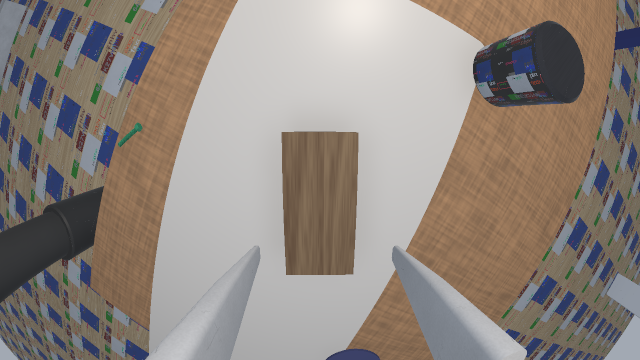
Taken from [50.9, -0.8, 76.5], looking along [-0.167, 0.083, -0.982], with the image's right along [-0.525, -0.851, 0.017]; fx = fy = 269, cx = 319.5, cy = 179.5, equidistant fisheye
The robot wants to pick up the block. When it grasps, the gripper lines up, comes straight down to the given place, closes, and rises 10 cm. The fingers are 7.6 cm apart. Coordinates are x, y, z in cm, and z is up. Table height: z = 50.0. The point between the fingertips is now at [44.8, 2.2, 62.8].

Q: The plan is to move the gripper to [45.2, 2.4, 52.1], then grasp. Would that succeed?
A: Yes.

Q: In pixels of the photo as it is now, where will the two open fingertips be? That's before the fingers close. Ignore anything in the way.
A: [278, 199] and [358, 200]

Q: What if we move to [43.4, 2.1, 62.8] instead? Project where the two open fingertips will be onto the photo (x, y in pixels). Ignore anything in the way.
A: [275, 269] and [403, 267]

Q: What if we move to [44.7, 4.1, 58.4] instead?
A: [251, 238] and [354, 240]

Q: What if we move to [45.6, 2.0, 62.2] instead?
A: [257, 235] and [387, 235]

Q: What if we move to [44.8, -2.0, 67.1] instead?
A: [327, 251] and [493, 241]

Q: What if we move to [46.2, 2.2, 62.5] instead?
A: [246, 229] and [379, 231]

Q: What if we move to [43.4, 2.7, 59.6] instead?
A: [275, 250] and [383, 250]

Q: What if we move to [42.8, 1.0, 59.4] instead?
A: [299, 244] and [405, 243]

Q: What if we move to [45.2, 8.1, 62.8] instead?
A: [186, 285] and [302, 294]
